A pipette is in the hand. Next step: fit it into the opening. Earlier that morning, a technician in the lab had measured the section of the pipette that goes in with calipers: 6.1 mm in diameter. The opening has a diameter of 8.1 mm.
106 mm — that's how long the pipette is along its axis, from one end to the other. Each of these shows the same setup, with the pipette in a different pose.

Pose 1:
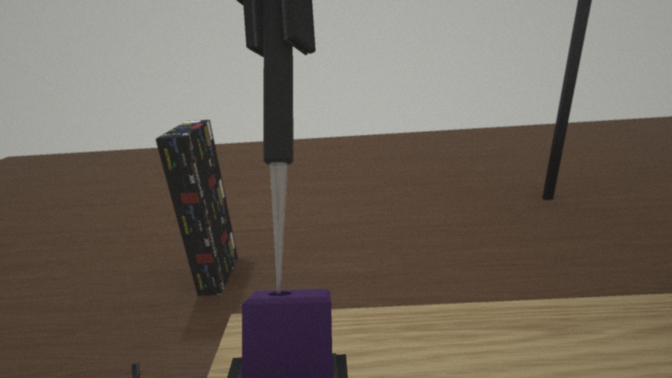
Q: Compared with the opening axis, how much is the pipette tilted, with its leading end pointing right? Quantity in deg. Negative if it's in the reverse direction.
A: 0

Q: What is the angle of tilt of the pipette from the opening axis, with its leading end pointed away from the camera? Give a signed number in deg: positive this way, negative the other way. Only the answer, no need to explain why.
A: 0

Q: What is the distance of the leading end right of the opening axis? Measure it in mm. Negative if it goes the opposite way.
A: -0.4
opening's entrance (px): (280, 293)
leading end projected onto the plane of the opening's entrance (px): (278, 293)
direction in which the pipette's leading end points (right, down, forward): [0.02, 1.00, -0.10]
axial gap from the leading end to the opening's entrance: 0.2 mm

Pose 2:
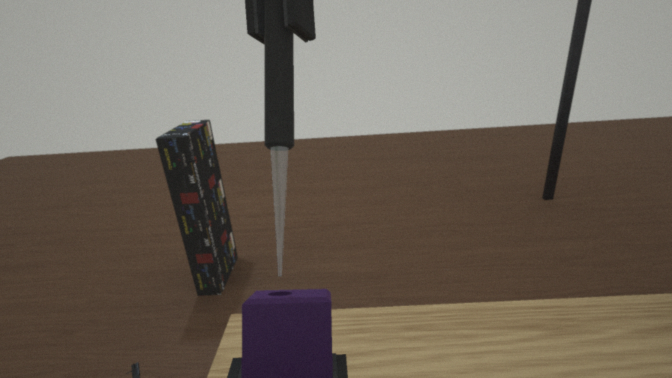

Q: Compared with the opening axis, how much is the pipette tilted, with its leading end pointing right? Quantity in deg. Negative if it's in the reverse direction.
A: 0

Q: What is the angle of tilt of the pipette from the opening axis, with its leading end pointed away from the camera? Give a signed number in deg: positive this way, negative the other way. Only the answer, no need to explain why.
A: 0

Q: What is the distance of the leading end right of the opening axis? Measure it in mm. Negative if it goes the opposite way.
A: 0.0
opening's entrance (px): (280, 293)
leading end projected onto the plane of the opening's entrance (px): (280, 293)
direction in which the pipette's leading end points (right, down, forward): [0.02, 0.99, -0.10]
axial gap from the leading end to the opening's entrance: 5.7 mm

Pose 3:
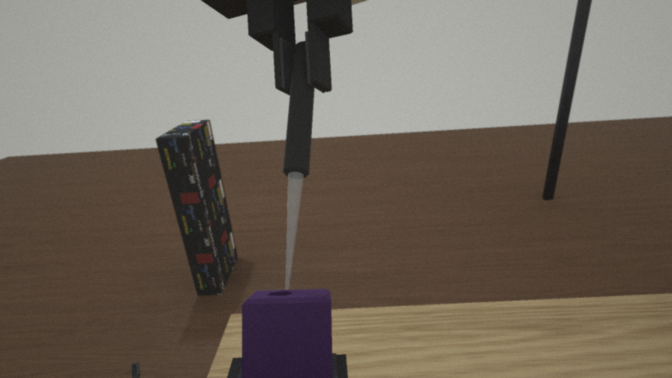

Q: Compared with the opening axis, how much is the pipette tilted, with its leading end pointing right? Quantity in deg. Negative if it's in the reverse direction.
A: -5

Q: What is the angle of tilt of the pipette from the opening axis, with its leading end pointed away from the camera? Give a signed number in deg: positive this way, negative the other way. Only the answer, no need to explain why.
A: -15

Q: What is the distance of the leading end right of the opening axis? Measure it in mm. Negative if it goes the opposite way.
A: 2.4
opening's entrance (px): (280, 293)
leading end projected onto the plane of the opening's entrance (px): (287, 290)
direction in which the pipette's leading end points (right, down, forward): [-0.03, 0.93, -0.36]
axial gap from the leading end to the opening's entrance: 0.3 mm

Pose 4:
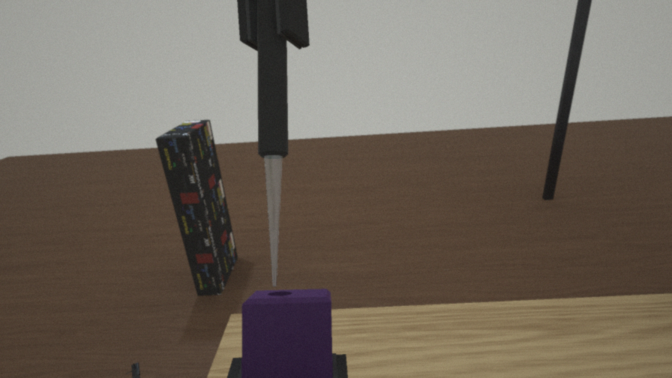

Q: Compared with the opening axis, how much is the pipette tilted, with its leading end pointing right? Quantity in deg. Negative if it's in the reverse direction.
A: 0

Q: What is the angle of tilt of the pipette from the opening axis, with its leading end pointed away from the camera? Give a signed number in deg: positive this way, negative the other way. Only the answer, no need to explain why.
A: 0

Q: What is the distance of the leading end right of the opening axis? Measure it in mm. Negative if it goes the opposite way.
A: -1.8
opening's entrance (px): (280, 293)
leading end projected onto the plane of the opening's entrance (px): (274, 294)
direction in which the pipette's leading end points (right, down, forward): [0.03, 0.99, -0.10]
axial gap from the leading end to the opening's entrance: 2.6 mm

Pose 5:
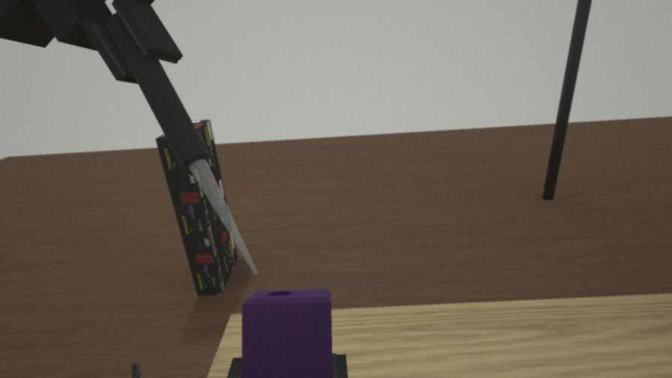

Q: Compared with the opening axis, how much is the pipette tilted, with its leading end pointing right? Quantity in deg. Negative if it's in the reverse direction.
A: 28

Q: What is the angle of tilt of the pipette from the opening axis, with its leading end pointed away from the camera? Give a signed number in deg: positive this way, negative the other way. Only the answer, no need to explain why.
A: -8

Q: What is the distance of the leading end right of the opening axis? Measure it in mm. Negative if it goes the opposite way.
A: -7.7
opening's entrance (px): (280, 293)
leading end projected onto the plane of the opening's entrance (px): (256, 294)
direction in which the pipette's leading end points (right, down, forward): [0.50, 0.86, -0.13]
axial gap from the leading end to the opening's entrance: 6.5 mm

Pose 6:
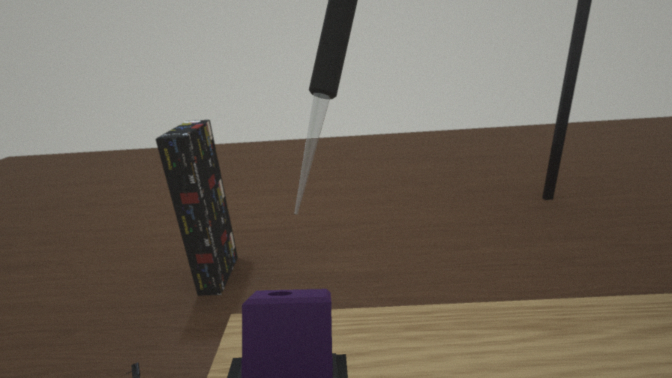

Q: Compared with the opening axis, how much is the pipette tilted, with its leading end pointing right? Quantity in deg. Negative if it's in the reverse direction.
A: -13

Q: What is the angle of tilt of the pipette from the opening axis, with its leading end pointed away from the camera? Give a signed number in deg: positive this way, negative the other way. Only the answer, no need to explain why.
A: 8

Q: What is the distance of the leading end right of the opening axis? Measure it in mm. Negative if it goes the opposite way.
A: 5.6
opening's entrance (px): (280, 293)
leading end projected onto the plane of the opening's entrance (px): (296, 289)
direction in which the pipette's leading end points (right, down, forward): [-0.22, 0.98, 0.00]
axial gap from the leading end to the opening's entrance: 26.5 mm

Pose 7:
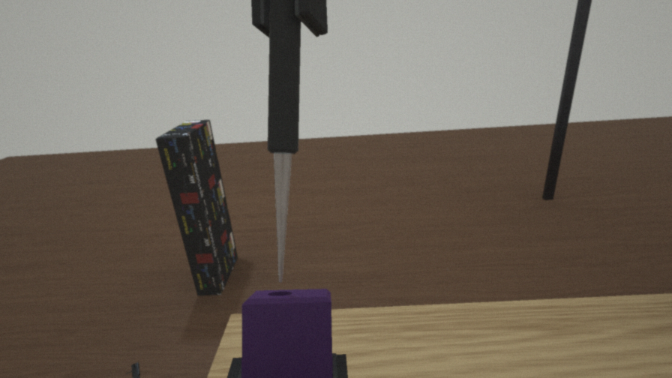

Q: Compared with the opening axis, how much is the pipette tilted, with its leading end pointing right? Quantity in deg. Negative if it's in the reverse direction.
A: -1

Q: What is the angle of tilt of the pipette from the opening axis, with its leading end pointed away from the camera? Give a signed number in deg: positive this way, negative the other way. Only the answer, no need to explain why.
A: 8

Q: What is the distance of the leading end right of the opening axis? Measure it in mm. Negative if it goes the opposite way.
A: 0.2
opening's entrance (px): (280, 293)
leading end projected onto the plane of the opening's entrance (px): (280, 292)
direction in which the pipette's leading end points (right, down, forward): [-0.02, 1.00, 0.03]
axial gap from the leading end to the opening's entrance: 3.6 mm

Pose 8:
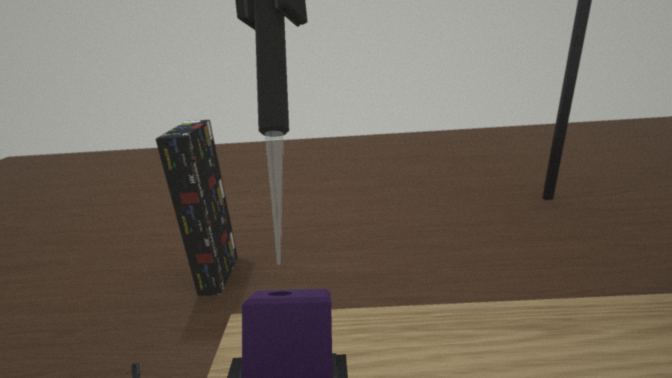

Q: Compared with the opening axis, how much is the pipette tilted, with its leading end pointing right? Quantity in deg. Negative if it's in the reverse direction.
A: 2

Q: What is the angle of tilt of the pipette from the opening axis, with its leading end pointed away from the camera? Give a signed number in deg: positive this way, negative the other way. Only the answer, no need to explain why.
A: -1

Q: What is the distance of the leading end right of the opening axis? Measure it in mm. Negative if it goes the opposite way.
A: -0.3
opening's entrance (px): (280, 293)
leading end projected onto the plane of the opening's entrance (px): (279, 296)
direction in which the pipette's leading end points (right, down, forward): [0.06, 0.99, -0.12]
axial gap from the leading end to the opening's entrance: 10.0 mm
